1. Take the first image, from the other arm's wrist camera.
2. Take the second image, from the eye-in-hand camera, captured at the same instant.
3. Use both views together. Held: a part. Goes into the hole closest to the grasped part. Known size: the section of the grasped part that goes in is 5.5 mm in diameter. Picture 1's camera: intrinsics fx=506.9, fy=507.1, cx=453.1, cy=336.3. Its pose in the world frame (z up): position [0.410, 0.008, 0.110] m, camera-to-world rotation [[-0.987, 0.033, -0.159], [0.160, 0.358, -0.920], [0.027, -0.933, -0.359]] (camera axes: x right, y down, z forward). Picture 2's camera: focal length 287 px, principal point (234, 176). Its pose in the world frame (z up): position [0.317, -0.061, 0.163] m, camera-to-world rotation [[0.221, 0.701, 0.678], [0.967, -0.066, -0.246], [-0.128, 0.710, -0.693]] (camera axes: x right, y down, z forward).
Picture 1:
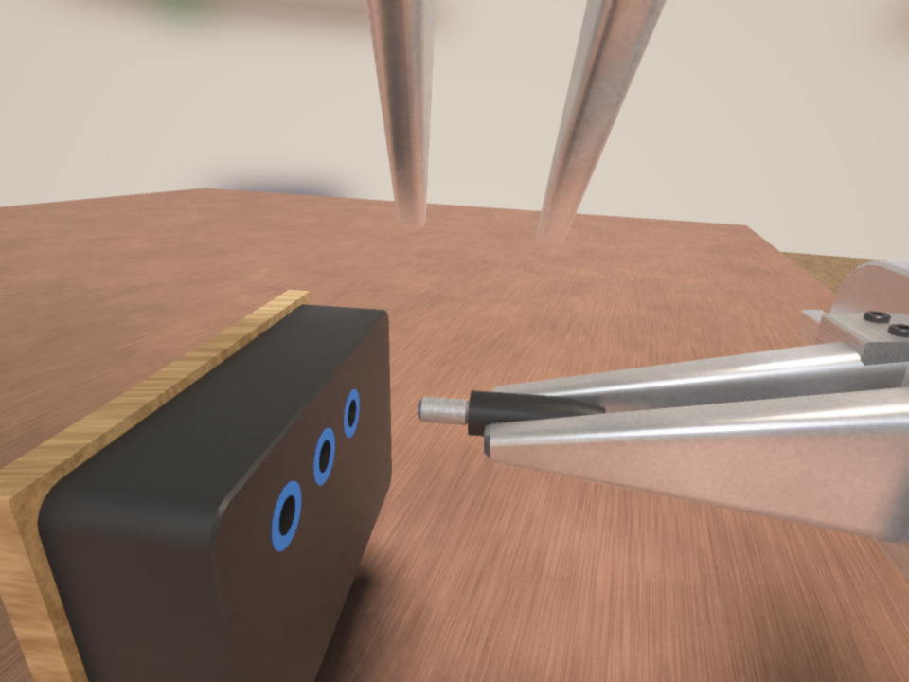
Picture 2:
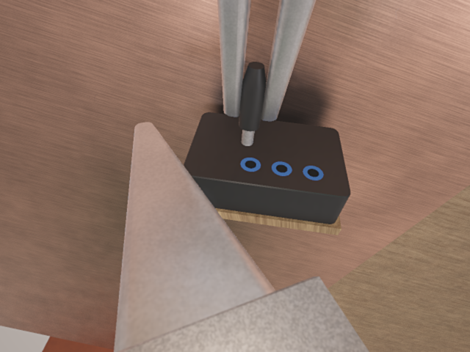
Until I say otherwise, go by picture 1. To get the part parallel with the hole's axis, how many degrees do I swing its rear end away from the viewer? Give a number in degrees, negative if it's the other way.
1
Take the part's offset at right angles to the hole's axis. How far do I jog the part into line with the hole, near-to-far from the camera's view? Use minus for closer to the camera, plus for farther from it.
-2 mm
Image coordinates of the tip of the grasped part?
(419, 409)
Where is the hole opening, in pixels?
(351, 413)
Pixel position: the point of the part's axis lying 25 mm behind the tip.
(536, 417)
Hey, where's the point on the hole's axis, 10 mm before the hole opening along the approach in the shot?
(397, 417)
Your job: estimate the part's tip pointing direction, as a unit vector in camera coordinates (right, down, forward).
[-0.99, -0.05, 0.12]
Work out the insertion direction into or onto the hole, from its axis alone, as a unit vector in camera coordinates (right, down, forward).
[-0.99, -0.07, 0.11]
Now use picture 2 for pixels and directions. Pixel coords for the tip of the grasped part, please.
(246, 143)
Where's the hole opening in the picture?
(250, 164)
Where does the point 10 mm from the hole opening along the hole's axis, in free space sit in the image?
(252, 149)
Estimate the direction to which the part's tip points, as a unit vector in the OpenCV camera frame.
[-0.06, 0.68, 0.73]
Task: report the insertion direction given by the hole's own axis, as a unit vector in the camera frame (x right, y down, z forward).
[-0.06, 0.69, 0.72]
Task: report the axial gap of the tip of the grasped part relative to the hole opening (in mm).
14 mm
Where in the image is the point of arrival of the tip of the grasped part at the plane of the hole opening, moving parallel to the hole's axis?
(244, 164)
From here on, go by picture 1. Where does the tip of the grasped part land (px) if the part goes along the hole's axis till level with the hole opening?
(356, 403)
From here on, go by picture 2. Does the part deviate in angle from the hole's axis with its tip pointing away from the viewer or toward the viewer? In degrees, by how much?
Away, 1 degree
